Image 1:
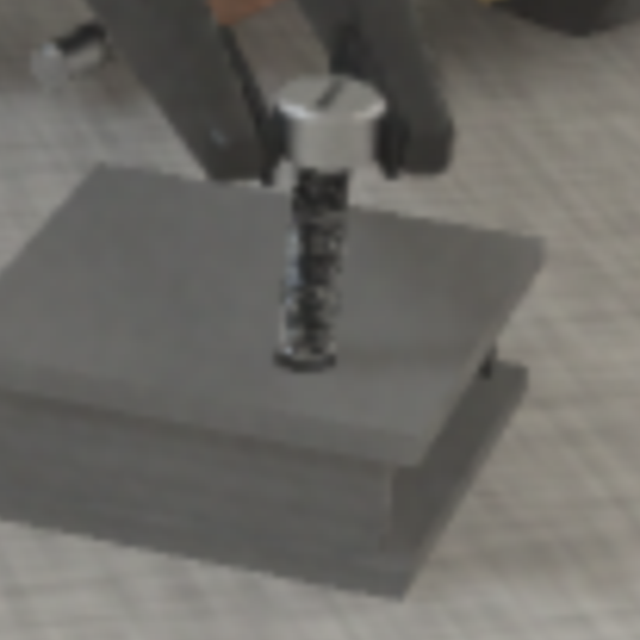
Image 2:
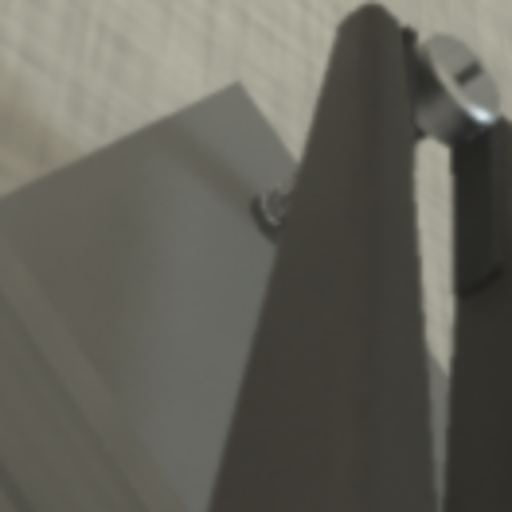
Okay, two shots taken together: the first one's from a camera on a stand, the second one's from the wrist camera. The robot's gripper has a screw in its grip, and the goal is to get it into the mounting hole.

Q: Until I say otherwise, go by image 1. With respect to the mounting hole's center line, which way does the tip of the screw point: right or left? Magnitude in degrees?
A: 0.3° left

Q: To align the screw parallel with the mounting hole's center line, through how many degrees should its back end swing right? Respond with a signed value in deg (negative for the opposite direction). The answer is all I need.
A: -0.3
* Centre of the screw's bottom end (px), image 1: [305, 348]
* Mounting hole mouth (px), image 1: [304, 359]
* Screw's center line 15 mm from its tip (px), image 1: [318, 218]
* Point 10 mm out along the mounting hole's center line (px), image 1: [311, 273]
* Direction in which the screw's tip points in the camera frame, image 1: [-0.01, 0.82, 0.57]
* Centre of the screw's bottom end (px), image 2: [279, 215]
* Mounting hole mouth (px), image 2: [272, 221]
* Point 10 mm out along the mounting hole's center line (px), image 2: [335, 174]
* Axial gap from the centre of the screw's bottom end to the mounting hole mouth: 1.3 mm
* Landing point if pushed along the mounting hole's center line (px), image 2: [271, 221]
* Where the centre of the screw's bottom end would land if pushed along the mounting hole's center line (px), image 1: [304, 358]
